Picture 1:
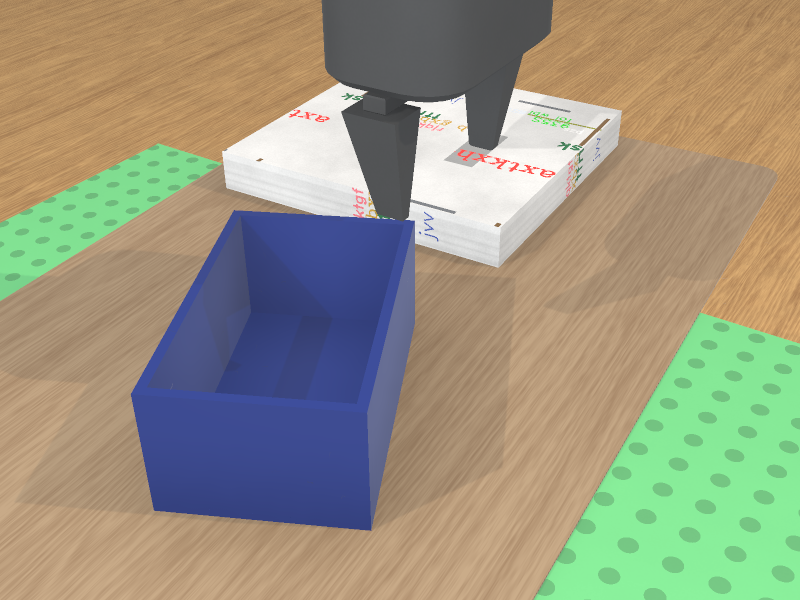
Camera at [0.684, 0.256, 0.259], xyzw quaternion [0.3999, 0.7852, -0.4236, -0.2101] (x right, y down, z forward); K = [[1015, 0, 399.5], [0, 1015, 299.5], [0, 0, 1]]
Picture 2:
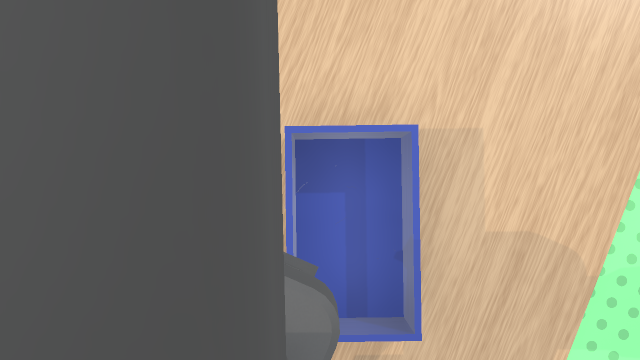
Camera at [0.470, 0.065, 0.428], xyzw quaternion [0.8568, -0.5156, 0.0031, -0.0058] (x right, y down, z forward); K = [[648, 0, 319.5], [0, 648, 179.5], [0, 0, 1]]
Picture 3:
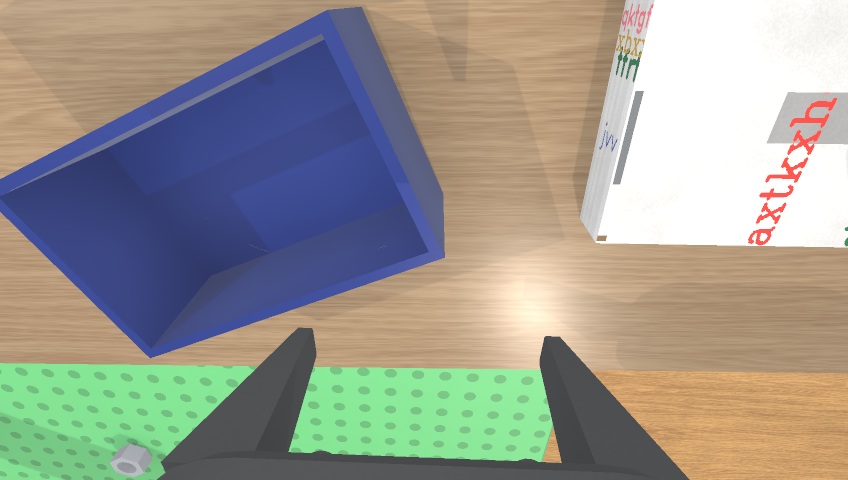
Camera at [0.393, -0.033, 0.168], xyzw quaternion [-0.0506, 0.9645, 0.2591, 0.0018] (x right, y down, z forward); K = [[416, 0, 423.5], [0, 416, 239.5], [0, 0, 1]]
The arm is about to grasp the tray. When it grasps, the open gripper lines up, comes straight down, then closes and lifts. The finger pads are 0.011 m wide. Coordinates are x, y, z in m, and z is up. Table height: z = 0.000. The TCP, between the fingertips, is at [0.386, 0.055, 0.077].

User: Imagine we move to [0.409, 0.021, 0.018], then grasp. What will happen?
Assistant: It's held firmly, and lifts cleanly.

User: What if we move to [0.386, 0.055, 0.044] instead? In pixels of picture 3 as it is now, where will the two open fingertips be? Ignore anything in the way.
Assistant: [338, 276] and [522, 282]

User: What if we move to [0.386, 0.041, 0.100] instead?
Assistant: [288, 364] and [577, 374]
